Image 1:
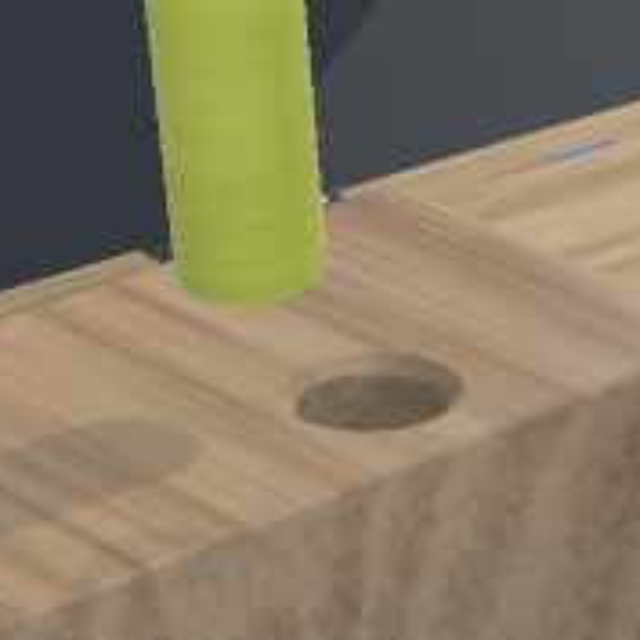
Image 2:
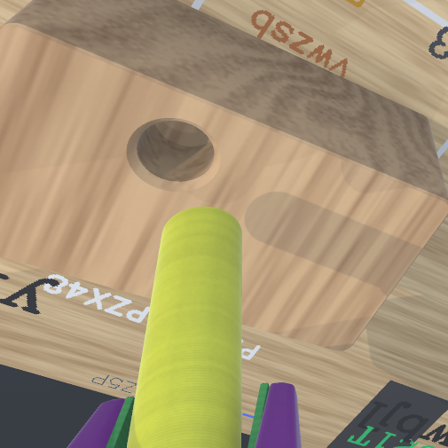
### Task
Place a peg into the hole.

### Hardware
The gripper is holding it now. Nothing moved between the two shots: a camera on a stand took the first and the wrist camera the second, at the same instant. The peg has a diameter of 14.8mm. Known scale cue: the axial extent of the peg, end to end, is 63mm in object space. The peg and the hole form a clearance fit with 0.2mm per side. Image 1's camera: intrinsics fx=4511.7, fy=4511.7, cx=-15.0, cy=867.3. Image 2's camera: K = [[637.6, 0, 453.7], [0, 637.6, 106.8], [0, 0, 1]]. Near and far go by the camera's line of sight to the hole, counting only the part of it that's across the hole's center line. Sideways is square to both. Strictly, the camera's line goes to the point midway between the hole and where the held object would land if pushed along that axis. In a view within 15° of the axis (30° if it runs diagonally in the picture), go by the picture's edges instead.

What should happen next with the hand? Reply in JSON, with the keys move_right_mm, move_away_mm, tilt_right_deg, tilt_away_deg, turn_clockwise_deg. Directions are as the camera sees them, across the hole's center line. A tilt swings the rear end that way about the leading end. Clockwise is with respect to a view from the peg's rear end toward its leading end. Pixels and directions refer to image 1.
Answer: {"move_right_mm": 11.3, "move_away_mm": 2.8, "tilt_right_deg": 3, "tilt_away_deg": 6, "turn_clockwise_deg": 0}
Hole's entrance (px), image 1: (371, 391)
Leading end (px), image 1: (251, 267)
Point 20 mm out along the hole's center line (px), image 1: (365, 202)
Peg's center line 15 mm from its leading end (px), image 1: (237, 129)
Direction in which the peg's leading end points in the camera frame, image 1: [0.12, 0.80, 0.59]
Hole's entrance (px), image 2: (174, 156)
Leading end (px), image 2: (202, 236)
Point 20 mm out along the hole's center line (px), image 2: (150, 217)
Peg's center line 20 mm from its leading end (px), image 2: (196, 313)
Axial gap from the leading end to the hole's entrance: 15 mm
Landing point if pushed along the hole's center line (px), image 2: (214, 191)
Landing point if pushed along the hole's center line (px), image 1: (256, 408)
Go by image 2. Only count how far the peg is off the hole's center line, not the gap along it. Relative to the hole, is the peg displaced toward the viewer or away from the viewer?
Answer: Away from the viewer
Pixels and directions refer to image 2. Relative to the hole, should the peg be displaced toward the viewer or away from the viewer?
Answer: Toward the viewer
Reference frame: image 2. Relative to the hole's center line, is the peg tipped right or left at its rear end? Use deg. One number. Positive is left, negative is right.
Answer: -6
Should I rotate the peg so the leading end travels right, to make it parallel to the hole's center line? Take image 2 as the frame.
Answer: Yes
